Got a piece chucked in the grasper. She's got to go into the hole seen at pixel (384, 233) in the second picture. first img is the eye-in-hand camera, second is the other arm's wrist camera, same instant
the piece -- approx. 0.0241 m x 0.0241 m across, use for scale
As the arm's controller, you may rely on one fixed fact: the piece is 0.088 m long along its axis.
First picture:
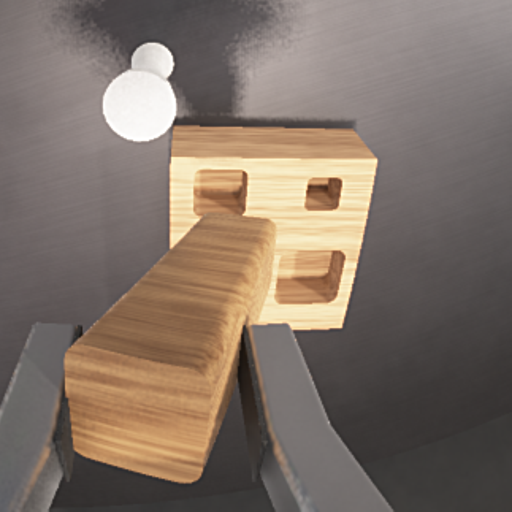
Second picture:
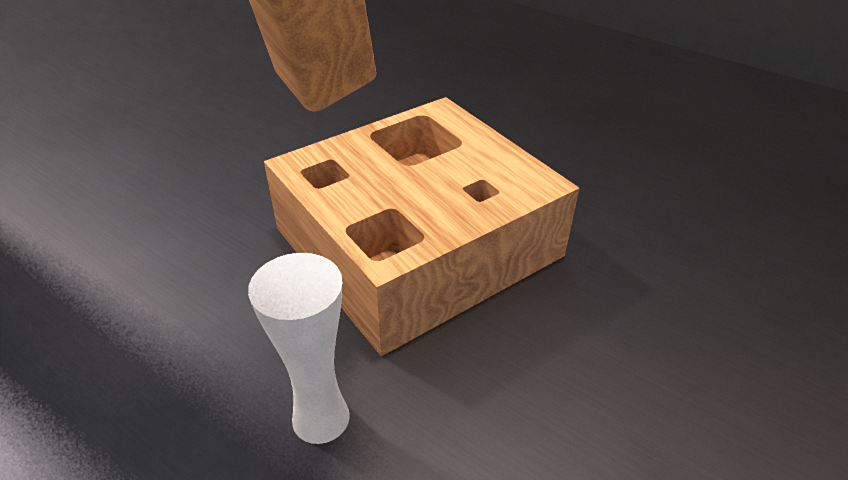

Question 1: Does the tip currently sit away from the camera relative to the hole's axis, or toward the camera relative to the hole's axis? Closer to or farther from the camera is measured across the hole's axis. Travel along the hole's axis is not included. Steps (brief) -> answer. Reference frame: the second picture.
The second picture: tip at (325, 70), hole at (384, 233)
The first picture: tip at (236, 252), hole at (220, 193)
Let g be the gap along the axis, d the offset away from the second picture's camera, and s the offset to the right in the second picture
s ≈ -15.6 mm
In the second picture it looks 49.2 mm out along the axis: 0.75 g + 0.66 d + 0.03 s = 49.2
In the first picture it looks 2.9 mm across the axis (right is positive): 0.8 d - 0.6 s = 2.9
Solving: g = 73.3 mm, d = -8.1 mm
=> toward
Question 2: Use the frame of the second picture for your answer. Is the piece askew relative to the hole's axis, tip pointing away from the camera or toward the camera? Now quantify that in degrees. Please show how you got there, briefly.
If it were straight, the piece would be seen about 64° from end-on
It's seen about 44° from end-on
Its tail end leans 64 - 44 = 20° toward the camera, so its tip points away from the camera
=> away, 20 degrees
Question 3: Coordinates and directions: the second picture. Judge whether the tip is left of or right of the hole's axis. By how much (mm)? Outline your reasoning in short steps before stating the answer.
Tip at (325, 70), hole at (384, 233)
Gap along the axis ≈ 73.0 mm
Pushed straight in, it lands at (344, 250)
Its miss has a component of 41.0 px left
Scale that way ≈ 2.64 px/mm
Offset = 41.0 / 2.64 = 15.5 mm
=> left, 15.5 mm
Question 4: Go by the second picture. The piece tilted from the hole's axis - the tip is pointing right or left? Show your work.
Tip at (325, 70)
20 mm back along its center line: (311, 17)
If it were straight, that would be at (317, 2)
The difference has a component of 6.9 px left
At about 3.73 px/mm, that's 6.9 / 3.73 = 1.8 mm
Its tail end leans asin(1.8 / 20) = 5° that way, so its tip points right
=> right
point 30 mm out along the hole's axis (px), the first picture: (224, 228)
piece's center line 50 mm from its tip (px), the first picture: (195, 320)
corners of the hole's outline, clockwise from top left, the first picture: (194, 168), (248, 169), (245, 217), (192, 216)
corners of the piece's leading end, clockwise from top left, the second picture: (270, 64), (337, 28), (381, 75), (311, 115)
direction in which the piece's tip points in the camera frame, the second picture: [0.04, 0.45, 0.89]
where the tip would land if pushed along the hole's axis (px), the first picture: (223, 158)
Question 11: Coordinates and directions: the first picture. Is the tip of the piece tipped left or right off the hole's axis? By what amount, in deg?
right, 13 degrees
